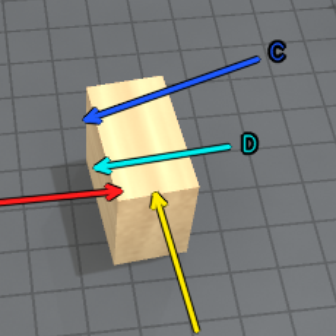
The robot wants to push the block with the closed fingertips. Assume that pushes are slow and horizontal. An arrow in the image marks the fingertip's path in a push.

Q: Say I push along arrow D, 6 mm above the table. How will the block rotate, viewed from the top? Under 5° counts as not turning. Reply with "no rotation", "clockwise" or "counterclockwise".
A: counterclockwise
